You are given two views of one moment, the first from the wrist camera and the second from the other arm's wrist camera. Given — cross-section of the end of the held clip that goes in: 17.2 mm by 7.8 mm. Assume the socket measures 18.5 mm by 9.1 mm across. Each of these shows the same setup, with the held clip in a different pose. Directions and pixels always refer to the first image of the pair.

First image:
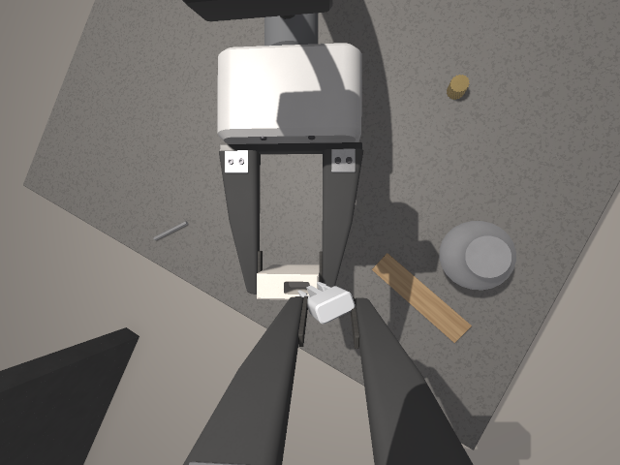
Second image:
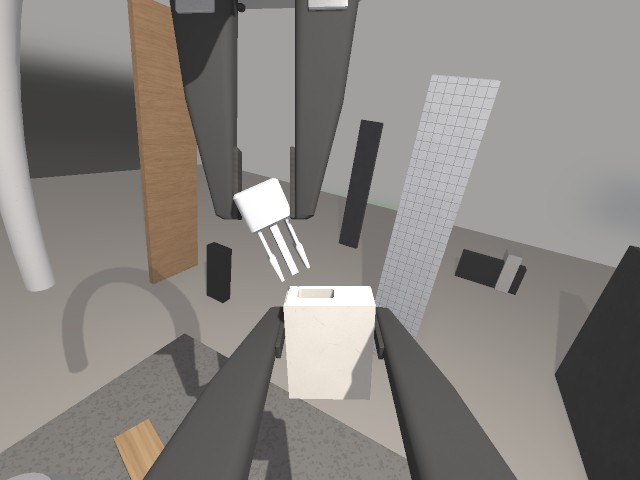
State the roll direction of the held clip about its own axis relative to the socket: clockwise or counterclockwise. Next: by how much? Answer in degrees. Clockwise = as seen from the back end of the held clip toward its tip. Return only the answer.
21° counterclockwise
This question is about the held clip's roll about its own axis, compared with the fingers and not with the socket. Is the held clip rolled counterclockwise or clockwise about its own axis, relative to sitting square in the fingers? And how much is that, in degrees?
21° counterclockwise
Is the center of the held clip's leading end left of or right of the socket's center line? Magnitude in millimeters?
10.5 mm right
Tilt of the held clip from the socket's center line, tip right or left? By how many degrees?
21° left
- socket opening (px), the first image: (296, 287)

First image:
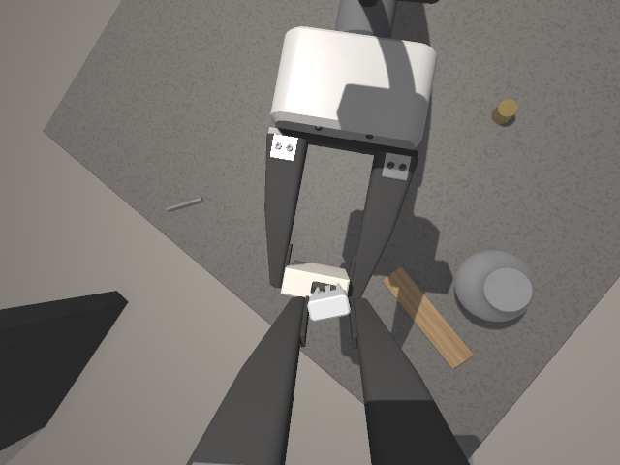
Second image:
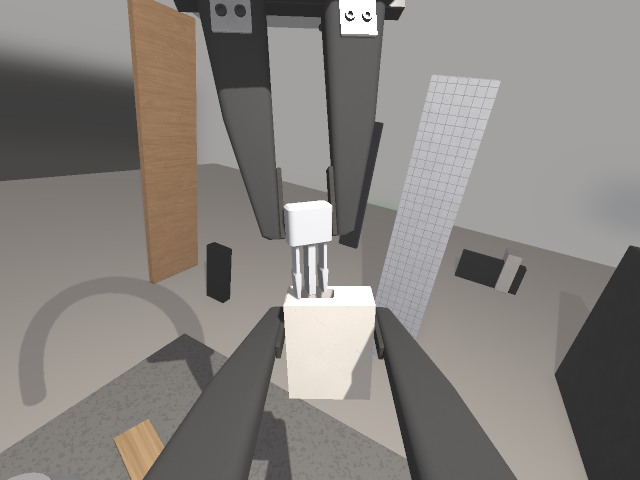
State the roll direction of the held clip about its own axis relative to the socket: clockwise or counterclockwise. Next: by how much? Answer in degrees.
23° counterclockwise
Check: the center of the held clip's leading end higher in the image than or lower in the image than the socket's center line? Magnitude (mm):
0.3 mm lower
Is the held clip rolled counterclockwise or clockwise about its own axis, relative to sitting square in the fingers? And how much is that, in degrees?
12° counterclockwise
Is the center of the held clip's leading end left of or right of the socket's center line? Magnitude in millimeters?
2.8 mm right
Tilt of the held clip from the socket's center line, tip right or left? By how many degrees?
0°
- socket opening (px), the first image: (324, 290)

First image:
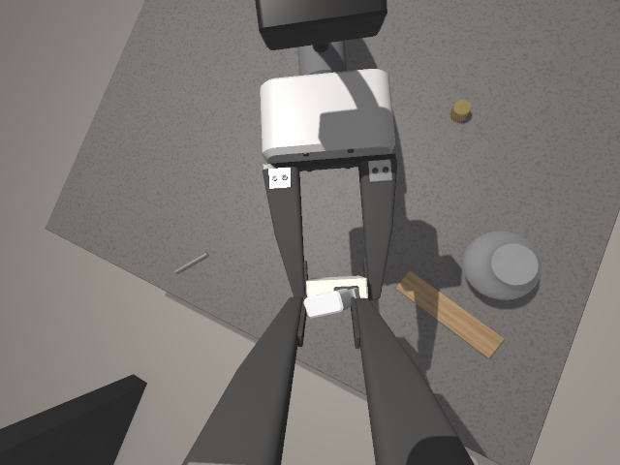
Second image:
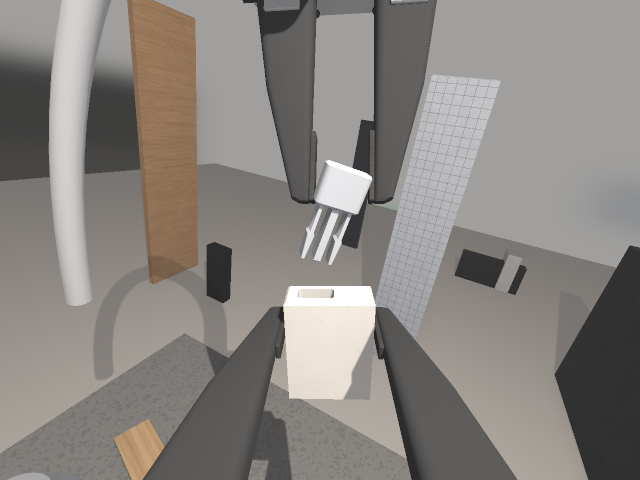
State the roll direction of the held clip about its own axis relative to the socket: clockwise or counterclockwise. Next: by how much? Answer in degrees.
11° counterclockwise
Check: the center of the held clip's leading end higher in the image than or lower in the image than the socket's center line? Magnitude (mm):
0.4 mm lower
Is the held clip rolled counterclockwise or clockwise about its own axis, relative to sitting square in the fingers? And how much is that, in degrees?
15° counterclockwise
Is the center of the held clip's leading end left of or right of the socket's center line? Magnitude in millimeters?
0.0 mm
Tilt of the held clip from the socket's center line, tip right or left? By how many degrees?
20° right
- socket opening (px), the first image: (346, 292)

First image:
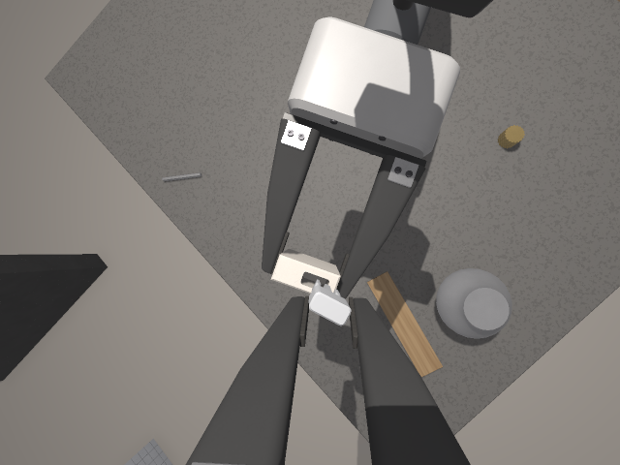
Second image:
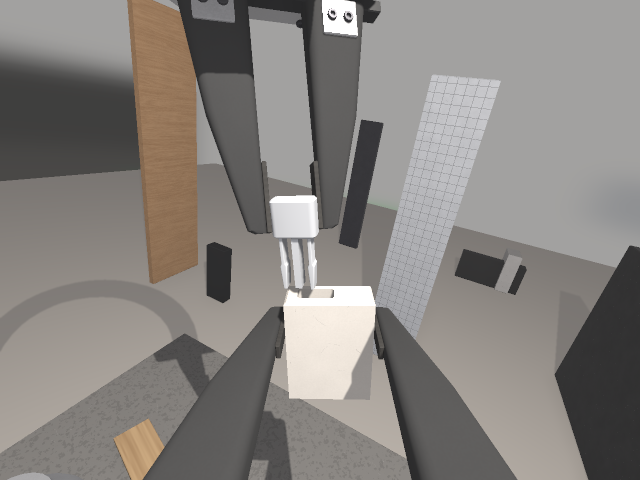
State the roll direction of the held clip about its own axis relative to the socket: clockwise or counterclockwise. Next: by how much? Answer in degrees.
9° clockwise
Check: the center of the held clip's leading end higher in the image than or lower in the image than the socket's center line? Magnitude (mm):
4.5 mm lower
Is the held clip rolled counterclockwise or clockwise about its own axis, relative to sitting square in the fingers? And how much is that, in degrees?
28° clockwise
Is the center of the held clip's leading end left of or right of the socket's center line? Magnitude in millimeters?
6.7 mm right
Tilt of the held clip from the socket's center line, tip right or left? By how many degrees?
2° left
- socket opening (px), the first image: (314, 281)

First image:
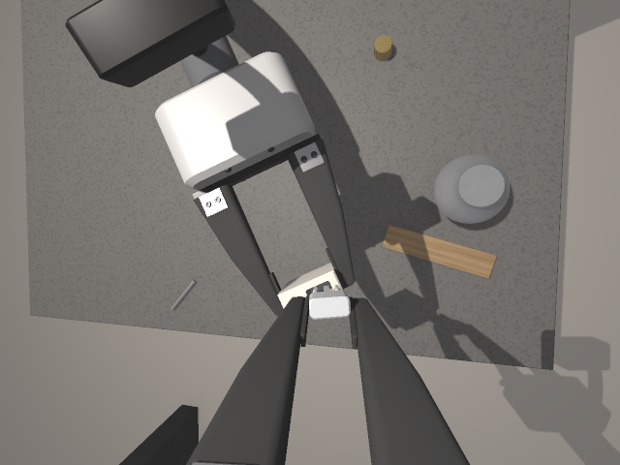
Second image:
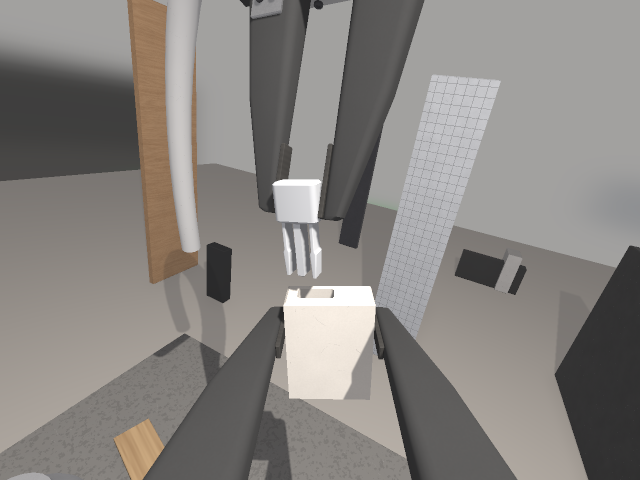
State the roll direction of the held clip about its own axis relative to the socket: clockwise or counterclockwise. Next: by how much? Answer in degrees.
20° clockwise
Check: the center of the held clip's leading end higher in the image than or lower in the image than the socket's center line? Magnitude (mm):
2.3 mm higher
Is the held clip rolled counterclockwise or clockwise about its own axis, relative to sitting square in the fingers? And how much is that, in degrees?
5° counterclockwise
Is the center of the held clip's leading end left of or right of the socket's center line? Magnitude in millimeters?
5.0 mm right
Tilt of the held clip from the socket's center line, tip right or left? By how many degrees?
3° left
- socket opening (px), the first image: (319, 291)
